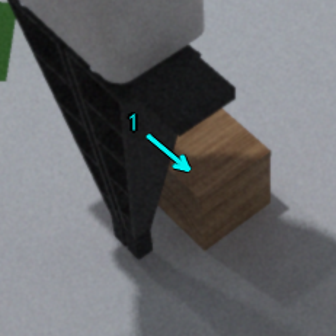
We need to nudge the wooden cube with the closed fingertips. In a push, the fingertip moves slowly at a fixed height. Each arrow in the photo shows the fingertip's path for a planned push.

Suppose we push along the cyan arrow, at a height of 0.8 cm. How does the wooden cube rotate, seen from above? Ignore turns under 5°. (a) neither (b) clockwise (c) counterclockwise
a
